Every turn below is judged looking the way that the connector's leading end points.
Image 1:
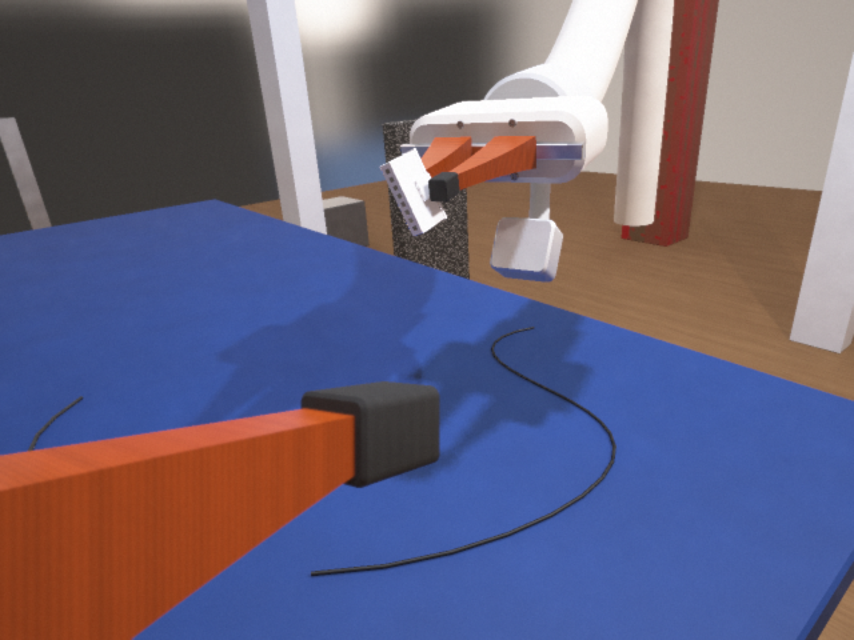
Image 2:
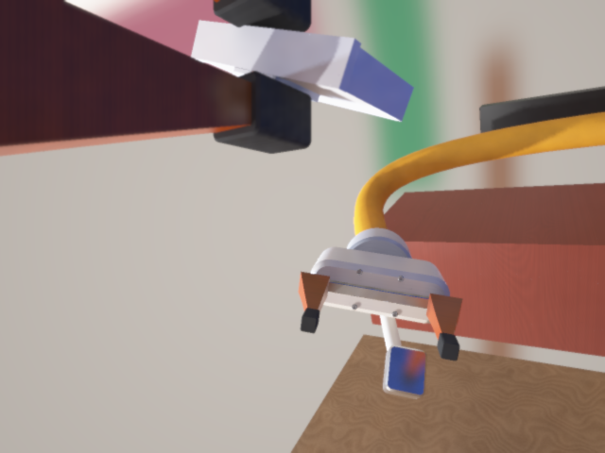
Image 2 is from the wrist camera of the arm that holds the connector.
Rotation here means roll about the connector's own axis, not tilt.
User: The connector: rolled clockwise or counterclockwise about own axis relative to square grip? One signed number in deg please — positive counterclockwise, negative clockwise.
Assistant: -22
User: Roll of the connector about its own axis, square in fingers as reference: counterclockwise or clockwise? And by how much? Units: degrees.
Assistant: 22 deg clockwise
